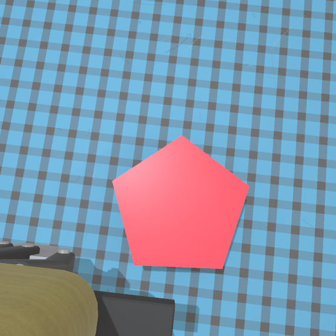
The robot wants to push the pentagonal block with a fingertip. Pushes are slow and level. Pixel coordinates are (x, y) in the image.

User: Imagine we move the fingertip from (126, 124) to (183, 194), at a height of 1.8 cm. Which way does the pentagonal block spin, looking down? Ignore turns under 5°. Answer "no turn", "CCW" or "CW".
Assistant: CW
